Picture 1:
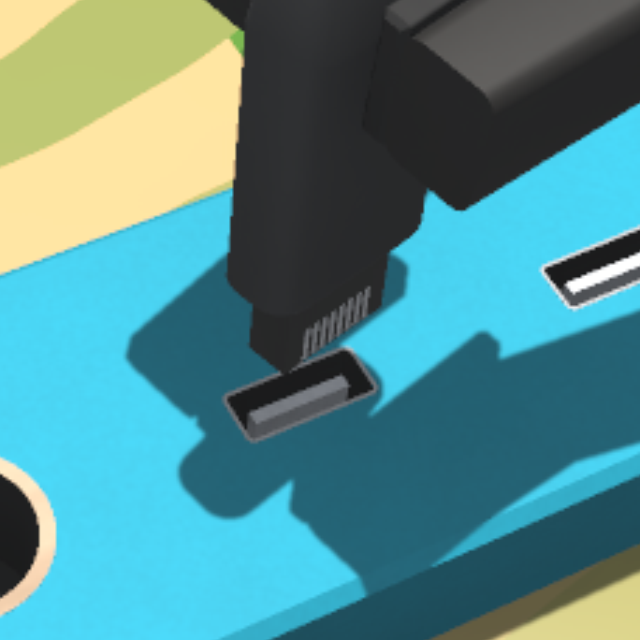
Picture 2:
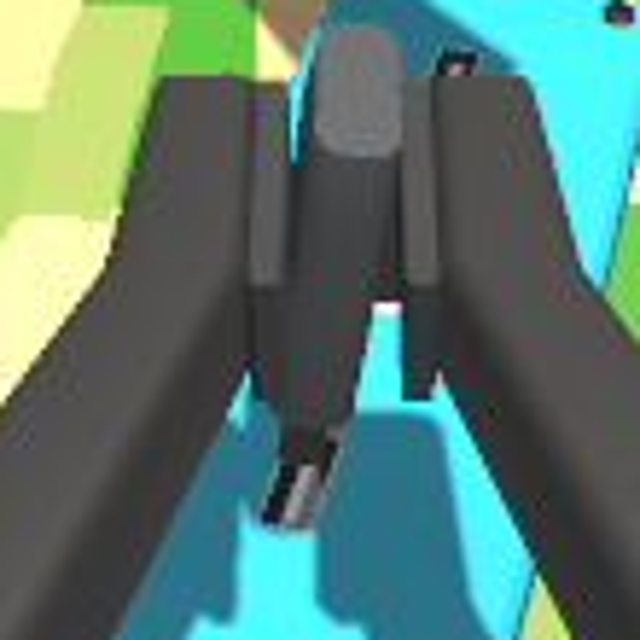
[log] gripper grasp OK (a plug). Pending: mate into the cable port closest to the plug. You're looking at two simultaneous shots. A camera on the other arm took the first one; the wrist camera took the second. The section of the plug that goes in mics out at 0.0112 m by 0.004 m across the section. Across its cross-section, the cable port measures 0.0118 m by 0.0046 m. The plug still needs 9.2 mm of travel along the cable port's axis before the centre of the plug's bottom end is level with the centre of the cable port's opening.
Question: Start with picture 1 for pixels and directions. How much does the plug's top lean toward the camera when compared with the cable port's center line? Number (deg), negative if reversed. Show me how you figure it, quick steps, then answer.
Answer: If it were straight, the plug would be seen about 36° from end-on
It's seen about 43° from end-on
Its top leans 43 - 36 = 7° away from the camera, so its leading end points toward the camera
=> -7
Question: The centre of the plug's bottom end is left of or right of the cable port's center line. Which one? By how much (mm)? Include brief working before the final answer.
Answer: Leading end at [315, 328], cable port at [300, 393]
Gap along the axis ≈ 9.2 mm
Pushed straight in, it lands at [303, 392]
Its miss has a component of 2.7 px right
Scale that way ≈ 12.06 px/mm
Offset = 2.7 / 12.06 = 0.2 mm
=> Right, 0.2 mm
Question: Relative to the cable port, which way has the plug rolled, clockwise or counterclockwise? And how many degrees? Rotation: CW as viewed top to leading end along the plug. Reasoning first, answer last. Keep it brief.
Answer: Across its leading end, its midline runs from [297, 314] to [333, 342]
Matched to the cable port, that would run from [302, 311] to [328, 345]
So it's rolled about 15° counterclockwise
=> Counterclockwise, 15 deg
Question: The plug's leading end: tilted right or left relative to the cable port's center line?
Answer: Right
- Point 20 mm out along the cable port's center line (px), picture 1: [327, 246]
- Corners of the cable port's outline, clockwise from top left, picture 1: [224, 398], [347, 348], [375, 389], [251, 440]
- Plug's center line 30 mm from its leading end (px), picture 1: [350, 38]
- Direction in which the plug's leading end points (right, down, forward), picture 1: [-0.03, 0.67, 0.75]
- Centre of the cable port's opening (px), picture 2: [301, 480]
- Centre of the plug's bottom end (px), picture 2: [300, 417]
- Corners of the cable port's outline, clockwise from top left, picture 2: [294, 429], [341, 439], [307, 533], [258, 521]
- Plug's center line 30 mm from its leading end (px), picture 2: [342, 180]
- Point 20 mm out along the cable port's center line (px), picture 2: [302, 330]
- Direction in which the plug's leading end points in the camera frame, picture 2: [-0.11, 0.69, 0.71]
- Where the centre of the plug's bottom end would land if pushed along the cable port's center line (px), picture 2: [300, 482]
